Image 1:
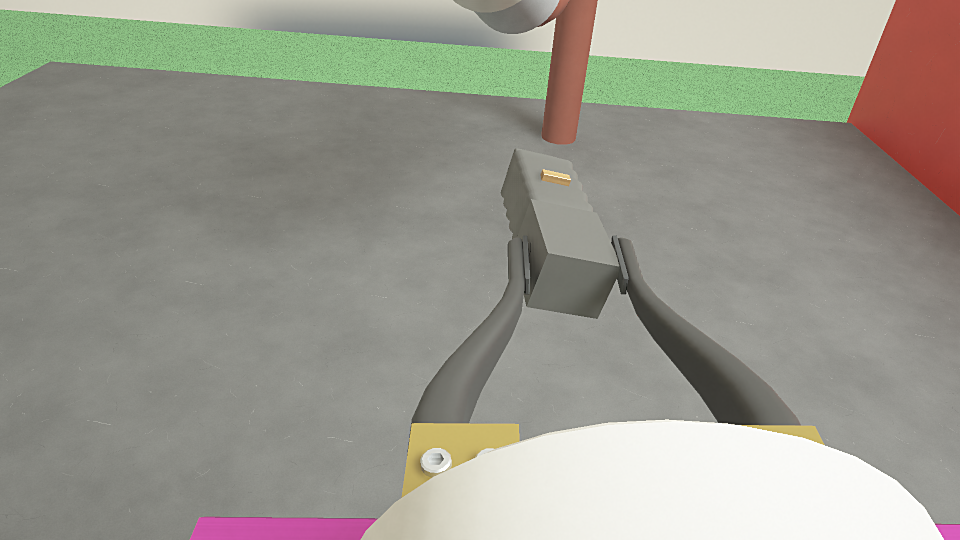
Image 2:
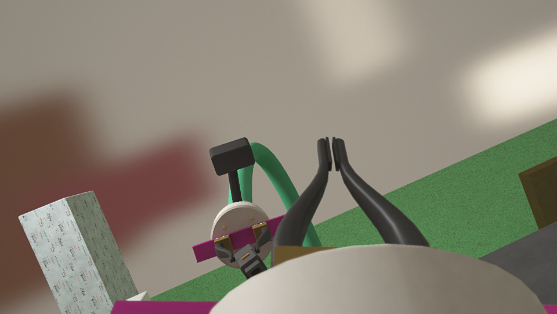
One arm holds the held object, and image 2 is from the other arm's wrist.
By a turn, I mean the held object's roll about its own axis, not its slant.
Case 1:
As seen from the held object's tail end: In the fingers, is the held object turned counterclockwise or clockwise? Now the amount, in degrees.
Clockwise, 17°

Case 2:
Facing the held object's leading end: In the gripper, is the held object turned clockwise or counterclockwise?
Counterclockwise
